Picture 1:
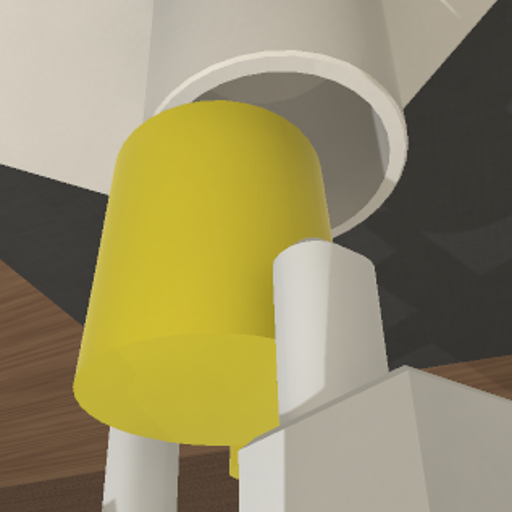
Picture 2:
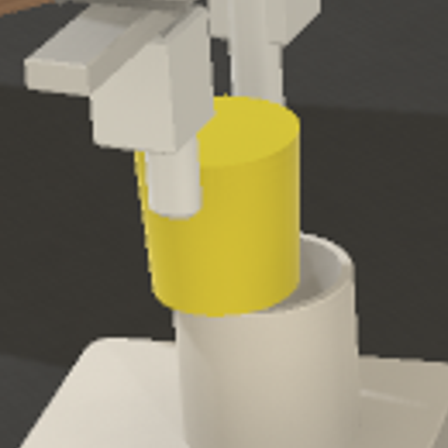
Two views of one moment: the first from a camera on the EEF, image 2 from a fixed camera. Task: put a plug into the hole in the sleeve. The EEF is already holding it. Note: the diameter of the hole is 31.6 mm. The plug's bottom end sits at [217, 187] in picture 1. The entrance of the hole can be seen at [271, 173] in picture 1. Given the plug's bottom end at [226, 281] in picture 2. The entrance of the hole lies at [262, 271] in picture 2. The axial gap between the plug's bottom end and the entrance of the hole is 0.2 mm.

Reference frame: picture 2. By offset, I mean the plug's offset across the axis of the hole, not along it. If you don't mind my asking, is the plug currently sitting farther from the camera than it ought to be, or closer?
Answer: closer
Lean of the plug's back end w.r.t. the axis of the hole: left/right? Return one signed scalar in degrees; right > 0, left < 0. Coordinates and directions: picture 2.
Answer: 0
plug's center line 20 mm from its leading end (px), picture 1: [216, 307]
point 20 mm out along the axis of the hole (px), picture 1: [276, 295]
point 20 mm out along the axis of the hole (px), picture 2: [256, 181]
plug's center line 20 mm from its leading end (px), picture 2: [220, 190]
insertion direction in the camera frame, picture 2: [0.03, 0.92, 0.38]
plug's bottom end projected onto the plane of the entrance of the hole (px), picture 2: [226, 281]
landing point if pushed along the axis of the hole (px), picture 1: [217, 186]
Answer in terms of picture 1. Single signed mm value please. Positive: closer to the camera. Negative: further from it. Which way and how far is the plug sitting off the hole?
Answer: -2.2
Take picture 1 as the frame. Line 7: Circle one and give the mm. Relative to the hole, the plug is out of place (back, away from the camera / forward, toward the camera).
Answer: Back, away from the camera, 2.2 mm
